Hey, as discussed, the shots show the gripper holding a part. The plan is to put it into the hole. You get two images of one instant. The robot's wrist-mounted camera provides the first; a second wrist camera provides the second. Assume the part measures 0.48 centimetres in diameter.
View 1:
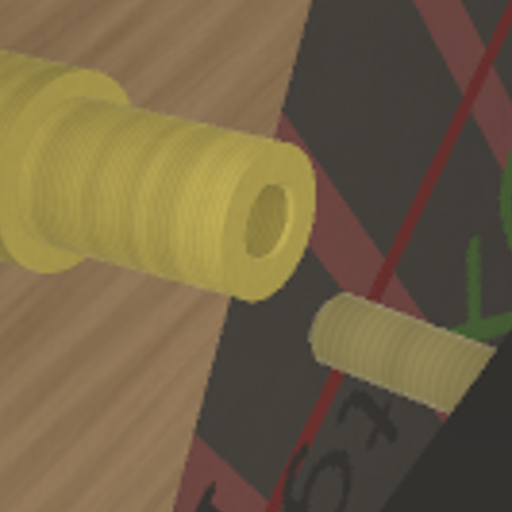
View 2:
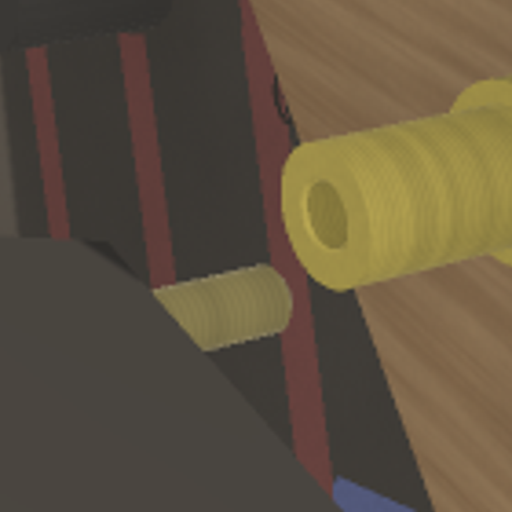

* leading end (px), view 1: (325, 323)
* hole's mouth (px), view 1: (270, 222)
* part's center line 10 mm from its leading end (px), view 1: (454, 374)
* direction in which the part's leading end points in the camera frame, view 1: [-0.89, -0.27, 0.36]
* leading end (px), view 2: (277, 296)
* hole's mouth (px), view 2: (323, 216)
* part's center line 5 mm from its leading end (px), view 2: (219, 310)
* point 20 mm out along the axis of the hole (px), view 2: (94, 269)
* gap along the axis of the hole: 9.5 mm
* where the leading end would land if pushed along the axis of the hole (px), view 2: (386, 269)
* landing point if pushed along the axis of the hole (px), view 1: (206, 291)

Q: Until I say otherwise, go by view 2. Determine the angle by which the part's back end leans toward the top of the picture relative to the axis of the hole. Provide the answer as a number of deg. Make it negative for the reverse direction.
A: 0

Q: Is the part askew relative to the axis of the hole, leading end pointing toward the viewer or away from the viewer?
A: away

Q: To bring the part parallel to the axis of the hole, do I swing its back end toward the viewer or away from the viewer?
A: away

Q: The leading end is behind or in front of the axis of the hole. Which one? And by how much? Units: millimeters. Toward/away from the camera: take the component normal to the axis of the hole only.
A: 6.1 mm in front
